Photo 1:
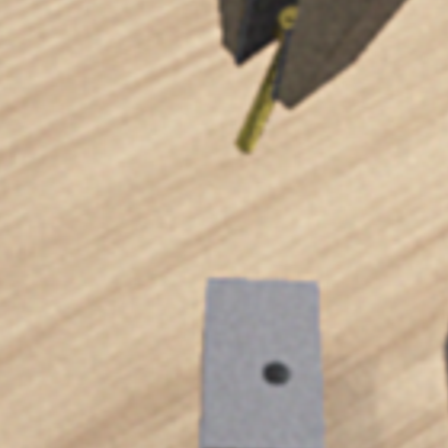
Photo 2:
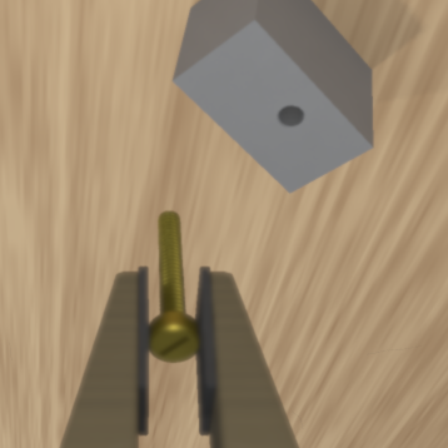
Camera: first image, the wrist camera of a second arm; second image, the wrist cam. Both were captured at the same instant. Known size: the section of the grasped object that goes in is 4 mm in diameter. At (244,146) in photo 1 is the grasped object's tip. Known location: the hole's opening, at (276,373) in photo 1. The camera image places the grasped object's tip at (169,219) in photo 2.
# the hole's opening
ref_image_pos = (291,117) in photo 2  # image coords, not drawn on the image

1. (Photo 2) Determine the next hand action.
Swing the grasped object's rear end 9° left and 10° away from the camera, pivoting on its tip. Shift the grasped object 20.2 mm right and 6.9 mm away from the camera. Then slide it straight in.
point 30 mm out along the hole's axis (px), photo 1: (289,275)
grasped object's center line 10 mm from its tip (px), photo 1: (261,109)
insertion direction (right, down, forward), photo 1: [-0.01, 0.62, 0.78]
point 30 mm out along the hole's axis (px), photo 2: (282,216)
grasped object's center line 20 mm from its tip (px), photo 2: (172,294)
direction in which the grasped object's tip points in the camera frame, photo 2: [0.00, -0.65, 0.76]
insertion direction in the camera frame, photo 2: [0.17, -0.75, 0.64]
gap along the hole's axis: 41.6 mm
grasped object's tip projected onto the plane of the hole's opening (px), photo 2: (199,78)
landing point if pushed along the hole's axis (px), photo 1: (231,289)
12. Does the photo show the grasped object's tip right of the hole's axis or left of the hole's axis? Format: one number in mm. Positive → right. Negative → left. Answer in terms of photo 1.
-10.5
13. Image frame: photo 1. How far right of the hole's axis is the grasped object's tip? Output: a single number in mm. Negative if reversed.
-10.5
